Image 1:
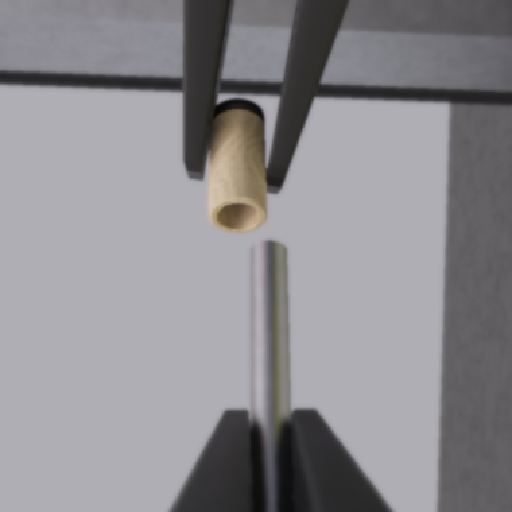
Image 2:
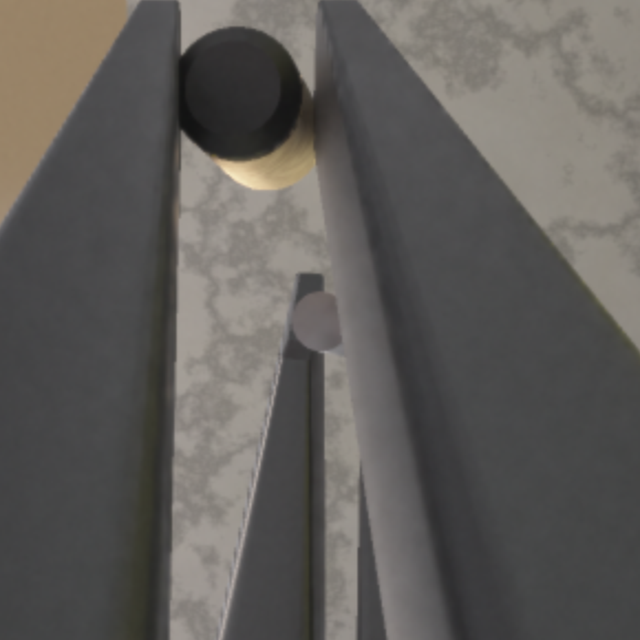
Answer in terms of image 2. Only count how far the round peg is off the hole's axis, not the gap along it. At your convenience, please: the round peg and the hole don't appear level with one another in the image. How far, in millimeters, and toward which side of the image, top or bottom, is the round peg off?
Toward the bottom, 17.4 mm
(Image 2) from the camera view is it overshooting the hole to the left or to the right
to the right
